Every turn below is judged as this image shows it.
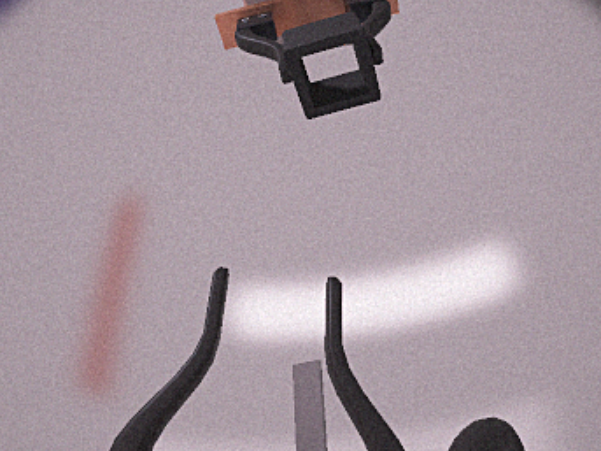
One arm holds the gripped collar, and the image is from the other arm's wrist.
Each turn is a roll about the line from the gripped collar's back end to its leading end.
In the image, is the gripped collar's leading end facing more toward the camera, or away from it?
Toward
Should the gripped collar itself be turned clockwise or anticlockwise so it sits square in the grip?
Clockwise
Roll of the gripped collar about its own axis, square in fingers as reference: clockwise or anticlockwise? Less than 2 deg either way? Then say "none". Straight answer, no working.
Anticlockwise
